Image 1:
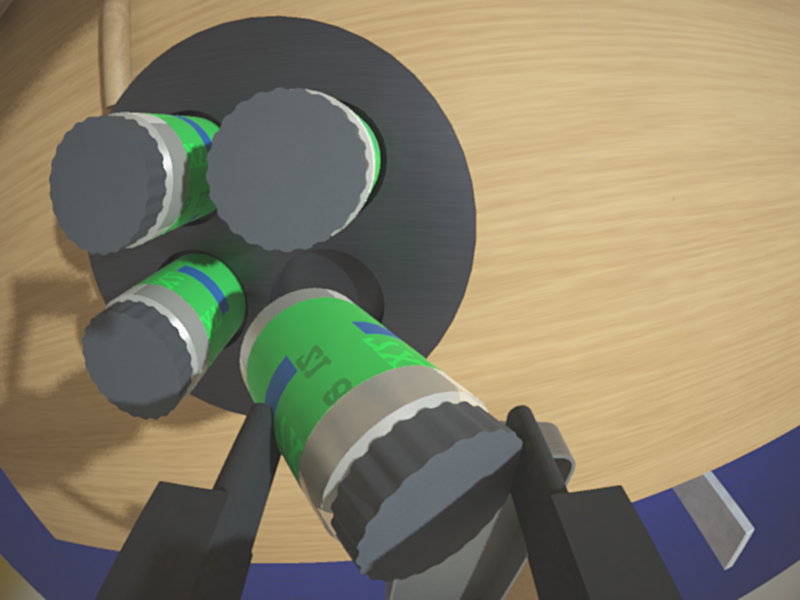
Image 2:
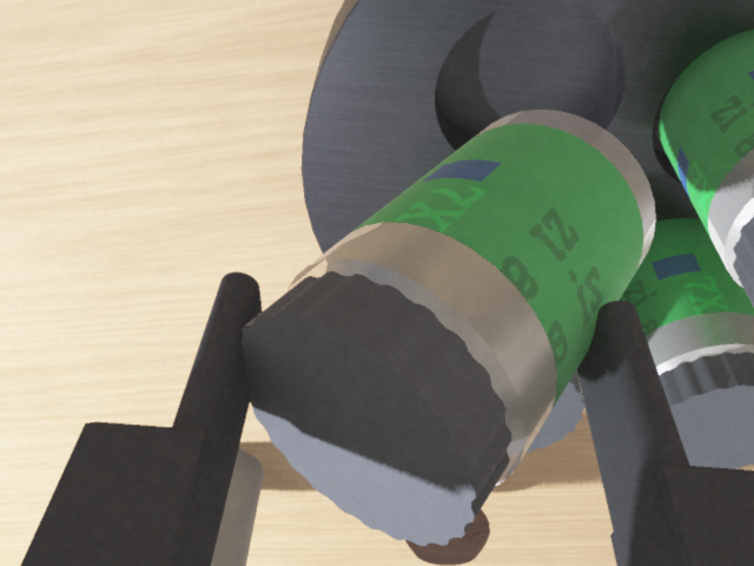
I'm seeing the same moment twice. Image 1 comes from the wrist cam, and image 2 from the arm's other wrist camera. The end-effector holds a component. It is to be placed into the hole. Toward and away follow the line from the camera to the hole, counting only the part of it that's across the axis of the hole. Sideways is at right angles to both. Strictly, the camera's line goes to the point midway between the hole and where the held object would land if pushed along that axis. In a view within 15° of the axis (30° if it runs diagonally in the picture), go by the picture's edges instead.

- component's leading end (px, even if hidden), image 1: (304, 350)
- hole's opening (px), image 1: (325, 305)
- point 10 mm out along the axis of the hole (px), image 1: (322, 313)
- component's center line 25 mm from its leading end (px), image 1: (332, 384)
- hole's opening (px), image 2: (527, 96)
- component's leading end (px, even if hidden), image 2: (550, 205)
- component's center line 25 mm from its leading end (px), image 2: (507, 253)
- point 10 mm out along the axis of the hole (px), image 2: (531, 112)
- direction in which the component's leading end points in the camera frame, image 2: [0.58, -0.52, 0.63]
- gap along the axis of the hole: 52 mm
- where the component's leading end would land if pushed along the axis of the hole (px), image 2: (525, 104)
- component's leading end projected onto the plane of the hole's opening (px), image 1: (325, 300)

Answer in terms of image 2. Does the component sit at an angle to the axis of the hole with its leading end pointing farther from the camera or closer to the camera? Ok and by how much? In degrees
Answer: 17.5 degrees farther

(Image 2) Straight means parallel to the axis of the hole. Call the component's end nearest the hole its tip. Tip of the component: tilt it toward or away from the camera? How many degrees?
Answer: Toward, 17.5°

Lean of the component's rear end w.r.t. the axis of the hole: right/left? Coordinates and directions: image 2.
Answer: left

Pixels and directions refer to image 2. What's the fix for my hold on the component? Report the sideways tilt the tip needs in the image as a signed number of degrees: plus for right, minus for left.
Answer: -27.8°

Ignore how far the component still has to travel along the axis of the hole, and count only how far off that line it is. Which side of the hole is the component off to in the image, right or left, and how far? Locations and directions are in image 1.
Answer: Left, 1 mm

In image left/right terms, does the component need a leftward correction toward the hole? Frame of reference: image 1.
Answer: No
